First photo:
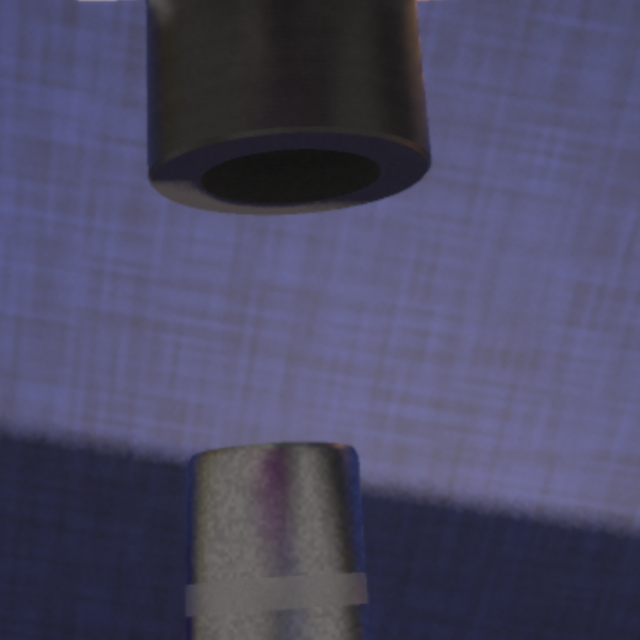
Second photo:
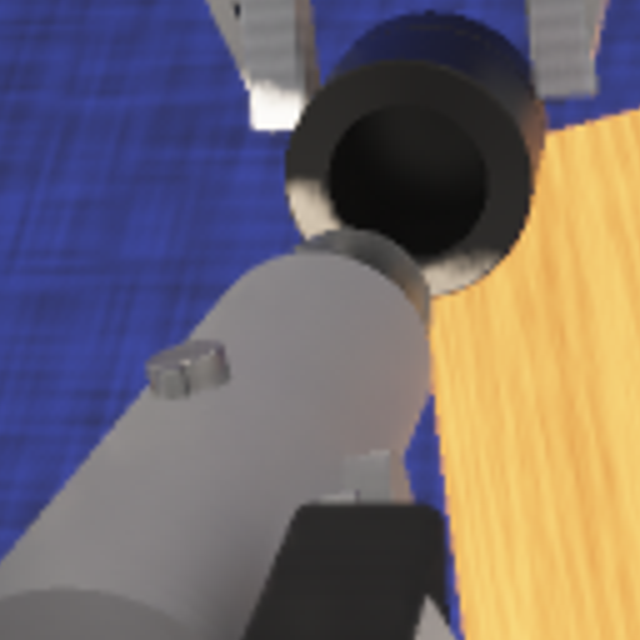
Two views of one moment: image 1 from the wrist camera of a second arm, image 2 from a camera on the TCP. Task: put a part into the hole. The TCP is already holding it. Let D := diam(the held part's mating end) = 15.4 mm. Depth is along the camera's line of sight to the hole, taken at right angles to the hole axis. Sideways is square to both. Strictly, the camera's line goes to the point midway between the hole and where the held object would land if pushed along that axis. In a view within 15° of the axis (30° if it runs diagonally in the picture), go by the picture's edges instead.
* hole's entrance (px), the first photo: x=291, y=178
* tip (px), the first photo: x=272, y=453
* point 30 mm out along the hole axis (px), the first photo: x=310, y=516
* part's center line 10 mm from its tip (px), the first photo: x=276, y=572
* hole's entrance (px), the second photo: x=408, y=182
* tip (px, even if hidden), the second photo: x=352, y=305
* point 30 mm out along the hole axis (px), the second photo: x=366, y=275
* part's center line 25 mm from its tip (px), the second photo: x=298, y=396
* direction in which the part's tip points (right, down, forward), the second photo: [0.02, -0.30, 0.95]
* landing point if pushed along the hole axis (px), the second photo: x=387, y=228
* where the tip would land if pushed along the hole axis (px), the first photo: x=261, y=194

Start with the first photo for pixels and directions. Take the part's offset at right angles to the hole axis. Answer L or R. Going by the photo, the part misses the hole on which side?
L

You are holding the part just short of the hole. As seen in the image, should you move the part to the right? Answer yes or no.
Yes

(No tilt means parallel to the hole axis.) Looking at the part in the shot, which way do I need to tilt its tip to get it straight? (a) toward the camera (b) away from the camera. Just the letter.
a

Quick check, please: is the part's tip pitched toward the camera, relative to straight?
No

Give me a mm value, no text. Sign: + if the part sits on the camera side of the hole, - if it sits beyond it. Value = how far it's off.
-5

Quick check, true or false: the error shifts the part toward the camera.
False
